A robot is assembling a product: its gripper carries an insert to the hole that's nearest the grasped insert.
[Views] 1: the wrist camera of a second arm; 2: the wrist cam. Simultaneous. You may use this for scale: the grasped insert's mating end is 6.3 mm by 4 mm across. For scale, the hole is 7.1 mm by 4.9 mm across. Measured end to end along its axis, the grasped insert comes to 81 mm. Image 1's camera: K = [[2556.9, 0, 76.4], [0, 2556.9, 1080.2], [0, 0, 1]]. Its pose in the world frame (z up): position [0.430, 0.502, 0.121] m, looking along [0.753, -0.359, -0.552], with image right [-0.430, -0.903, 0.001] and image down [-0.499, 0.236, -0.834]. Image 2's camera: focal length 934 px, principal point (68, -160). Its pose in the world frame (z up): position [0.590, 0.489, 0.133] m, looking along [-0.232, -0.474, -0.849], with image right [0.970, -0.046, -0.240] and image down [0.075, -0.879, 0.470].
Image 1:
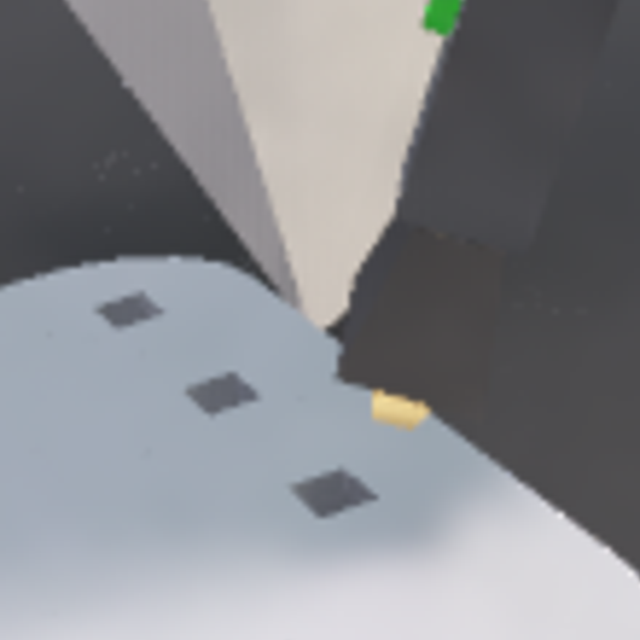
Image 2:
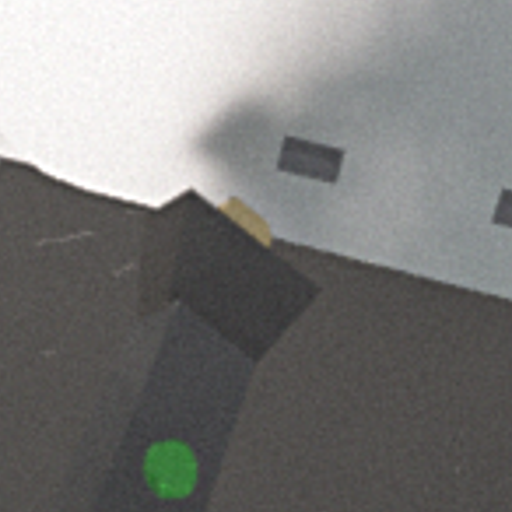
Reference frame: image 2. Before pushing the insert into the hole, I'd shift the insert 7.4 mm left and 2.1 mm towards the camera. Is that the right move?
No. That move goes the wrong way. Swing the insert's rear end 17° right and 19° towards the camera, pivoting on its leading end. Turn it 27° counterclockwise, as seen from its rear end. Move the insert 7.4 mm right and 2.1 mm towards the camera. Then slide it straight in.

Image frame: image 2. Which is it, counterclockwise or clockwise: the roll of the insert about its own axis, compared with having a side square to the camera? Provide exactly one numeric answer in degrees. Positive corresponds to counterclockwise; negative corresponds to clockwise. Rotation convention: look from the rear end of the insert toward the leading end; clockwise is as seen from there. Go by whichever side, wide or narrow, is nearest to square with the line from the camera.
-23
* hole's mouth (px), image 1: (332, 492)
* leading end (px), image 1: (394, 410)
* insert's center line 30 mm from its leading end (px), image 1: (531, 10)
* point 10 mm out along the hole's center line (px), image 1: (312, 372)
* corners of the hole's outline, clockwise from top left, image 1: (286, 487), (343, 467), (379, 498), (321, 518)
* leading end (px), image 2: (244, 212)
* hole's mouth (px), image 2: (310, 159)
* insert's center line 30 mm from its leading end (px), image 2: (135, 485)
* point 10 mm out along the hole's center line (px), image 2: (312, 213)
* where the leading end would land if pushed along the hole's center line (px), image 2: (246, 169)
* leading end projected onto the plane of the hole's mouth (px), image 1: (409, 509)
